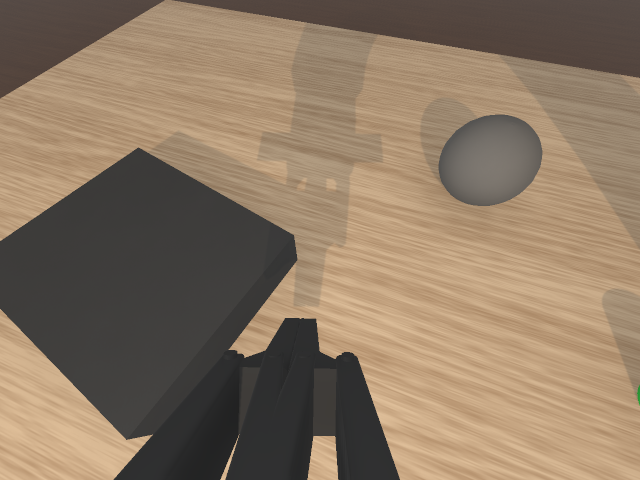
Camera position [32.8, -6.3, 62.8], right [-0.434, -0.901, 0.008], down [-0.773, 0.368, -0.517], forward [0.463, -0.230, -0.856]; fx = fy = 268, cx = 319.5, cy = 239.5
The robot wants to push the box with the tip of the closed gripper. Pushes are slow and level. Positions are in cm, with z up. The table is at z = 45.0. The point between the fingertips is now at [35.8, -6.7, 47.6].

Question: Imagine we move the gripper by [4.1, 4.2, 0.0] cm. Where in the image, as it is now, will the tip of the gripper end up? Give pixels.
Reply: [204, 304]

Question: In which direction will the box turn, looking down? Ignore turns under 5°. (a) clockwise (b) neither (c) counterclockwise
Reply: b

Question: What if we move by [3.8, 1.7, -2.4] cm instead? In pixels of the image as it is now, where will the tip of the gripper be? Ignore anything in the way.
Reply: [256, 304]

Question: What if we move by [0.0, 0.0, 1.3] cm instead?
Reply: [298, 333]

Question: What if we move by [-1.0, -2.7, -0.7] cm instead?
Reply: [350, 336]

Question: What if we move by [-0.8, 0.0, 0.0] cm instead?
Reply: [306, 352]
